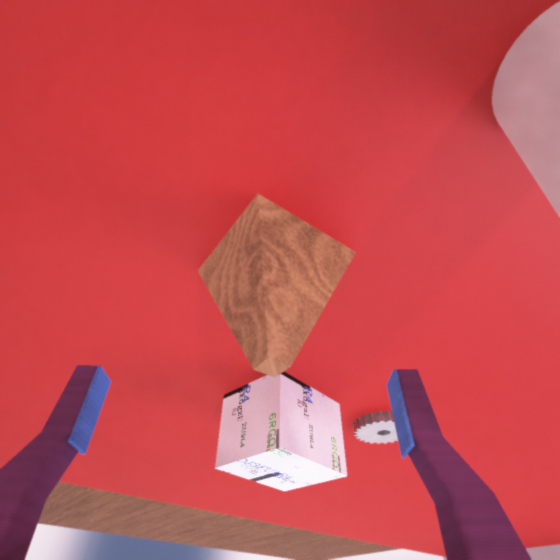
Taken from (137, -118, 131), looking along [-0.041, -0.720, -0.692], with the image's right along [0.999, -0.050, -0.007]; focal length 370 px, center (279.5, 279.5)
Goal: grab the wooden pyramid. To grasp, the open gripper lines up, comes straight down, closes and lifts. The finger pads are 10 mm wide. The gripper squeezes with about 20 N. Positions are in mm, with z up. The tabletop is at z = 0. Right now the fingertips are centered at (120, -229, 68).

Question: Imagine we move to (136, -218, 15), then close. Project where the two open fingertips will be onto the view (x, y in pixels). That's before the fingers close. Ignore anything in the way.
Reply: (176, 243) and (407, 246)

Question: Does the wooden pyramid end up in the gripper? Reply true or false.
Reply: false

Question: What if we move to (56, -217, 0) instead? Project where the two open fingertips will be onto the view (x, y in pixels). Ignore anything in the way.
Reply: (6, 227) and (219, 230)
